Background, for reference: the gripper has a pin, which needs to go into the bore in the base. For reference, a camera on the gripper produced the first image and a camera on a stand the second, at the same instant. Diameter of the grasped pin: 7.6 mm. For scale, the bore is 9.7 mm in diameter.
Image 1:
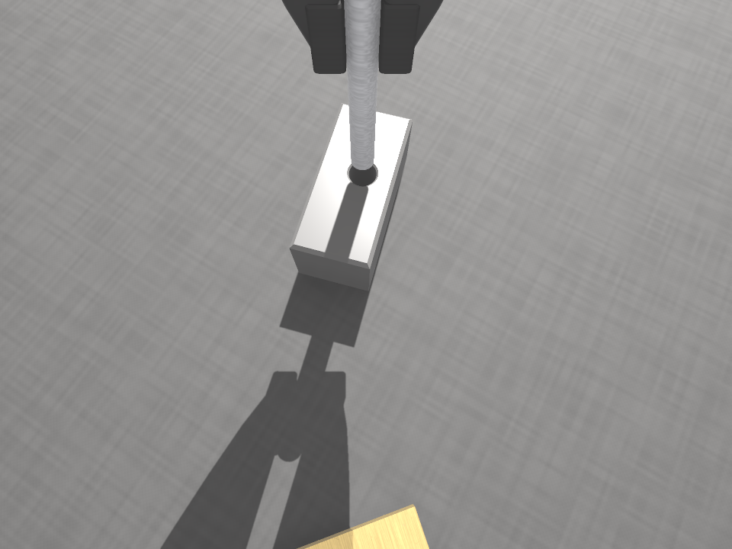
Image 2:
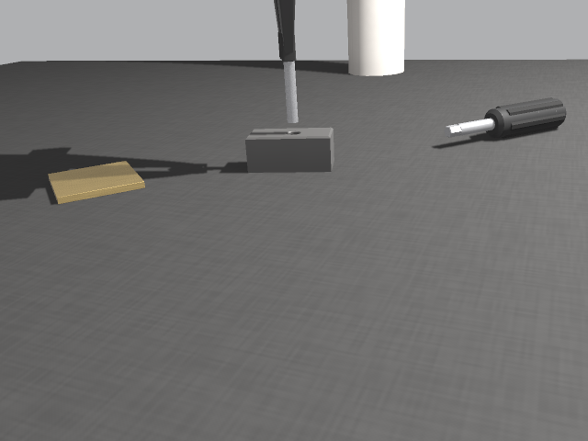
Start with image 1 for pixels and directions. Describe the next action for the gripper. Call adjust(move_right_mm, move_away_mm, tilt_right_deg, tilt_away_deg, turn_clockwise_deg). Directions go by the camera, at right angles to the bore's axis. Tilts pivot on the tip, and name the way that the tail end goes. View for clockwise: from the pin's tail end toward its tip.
adjust(0.1, 0.0, 0, 0, 0)
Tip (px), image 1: [362, 160]
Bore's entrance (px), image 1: [362, 173]
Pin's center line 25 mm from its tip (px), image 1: [362, 109]
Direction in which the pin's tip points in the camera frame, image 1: [0.00, 0.32, 0.95]
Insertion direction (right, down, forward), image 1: [0.00, 0.33, 0.95]
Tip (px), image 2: [292, 122]
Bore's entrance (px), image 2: [293, 132]
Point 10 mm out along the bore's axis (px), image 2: [292, 119]
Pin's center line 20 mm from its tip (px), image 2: [291, 93]
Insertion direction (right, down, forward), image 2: [0.05, 0.93, 0.37]
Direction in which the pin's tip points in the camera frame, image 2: [0.06, 0.93, 0.37]
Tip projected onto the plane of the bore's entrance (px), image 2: [293, 132]
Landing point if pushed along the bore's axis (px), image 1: [362, 173]
